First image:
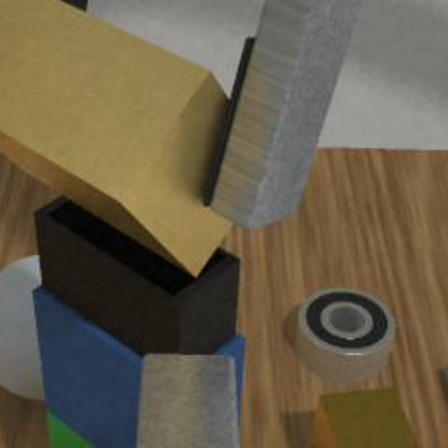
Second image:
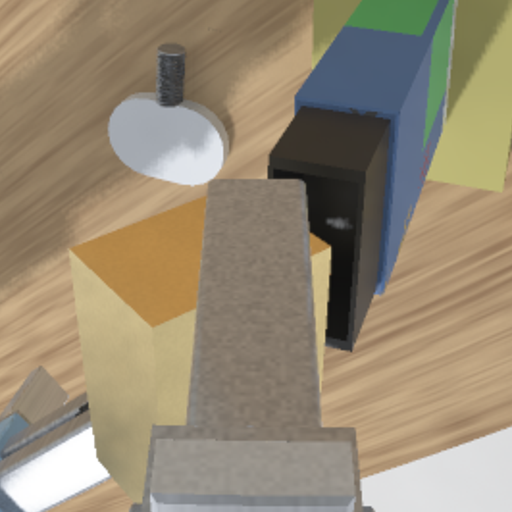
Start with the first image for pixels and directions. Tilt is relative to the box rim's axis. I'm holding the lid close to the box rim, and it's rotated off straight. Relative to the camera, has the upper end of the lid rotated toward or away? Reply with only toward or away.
toward

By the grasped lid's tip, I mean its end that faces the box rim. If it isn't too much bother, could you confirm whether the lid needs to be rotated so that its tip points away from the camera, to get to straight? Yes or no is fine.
No

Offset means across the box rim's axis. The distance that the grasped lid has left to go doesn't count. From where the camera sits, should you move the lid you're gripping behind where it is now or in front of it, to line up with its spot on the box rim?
Behind

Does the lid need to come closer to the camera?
No.

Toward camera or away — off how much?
2 mm toward the camera.

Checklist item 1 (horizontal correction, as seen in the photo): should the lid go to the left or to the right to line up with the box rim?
Left

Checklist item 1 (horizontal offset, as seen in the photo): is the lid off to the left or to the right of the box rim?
Right

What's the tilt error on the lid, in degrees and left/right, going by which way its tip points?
23° right

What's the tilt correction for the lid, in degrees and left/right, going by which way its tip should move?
23° left
